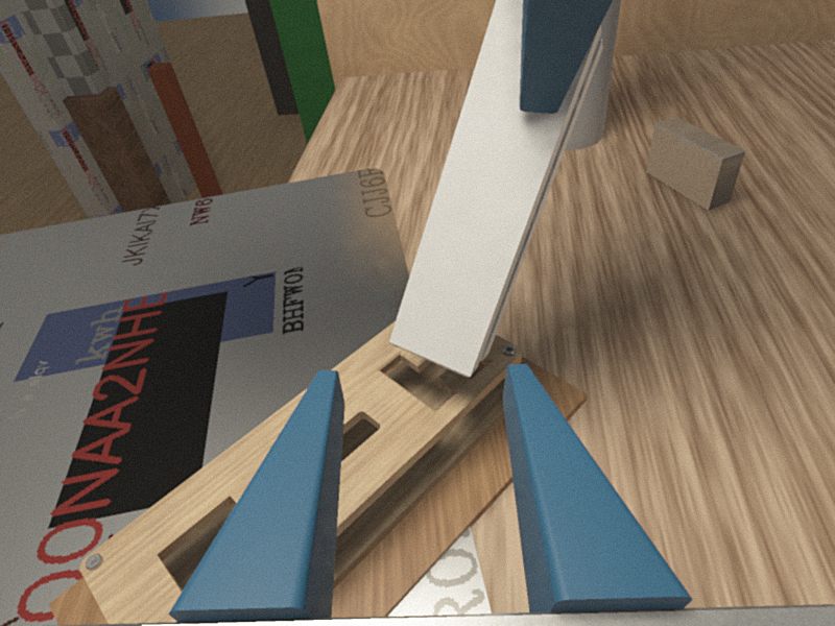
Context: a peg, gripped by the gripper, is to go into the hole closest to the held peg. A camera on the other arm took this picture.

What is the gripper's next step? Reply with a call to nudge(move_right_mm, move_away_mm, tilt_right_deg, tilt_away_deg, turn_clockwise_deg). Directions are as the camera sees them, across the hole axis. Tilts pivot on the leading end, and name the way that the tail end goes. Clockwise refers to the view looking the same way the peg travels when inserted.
nudge(-4.1, 9.3, -25, -24, 22)

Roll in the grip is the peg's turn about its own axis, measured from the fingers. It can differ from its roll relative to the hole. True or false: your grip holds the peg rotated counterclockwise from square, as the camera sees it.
False

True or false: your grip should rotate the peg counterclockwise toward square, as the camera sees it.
True

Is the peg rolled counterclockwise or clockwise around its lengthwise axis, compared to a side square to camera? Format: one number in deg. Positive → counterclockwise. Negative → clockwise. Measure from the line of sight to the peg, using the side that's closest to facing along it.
-11
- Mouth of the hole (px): (434,364)
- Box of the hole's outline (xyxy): [384, 326, 484, 409]
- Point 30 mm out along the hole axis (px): (428,322)
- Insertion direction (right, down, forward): [0.11, 0.73, 0.68]
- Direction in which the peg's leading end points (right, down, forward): [-0.29, 0.91, 0.30]
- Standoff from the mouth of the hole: 20.1 mm
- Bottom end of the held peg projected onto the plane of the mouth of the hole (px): (444,377)
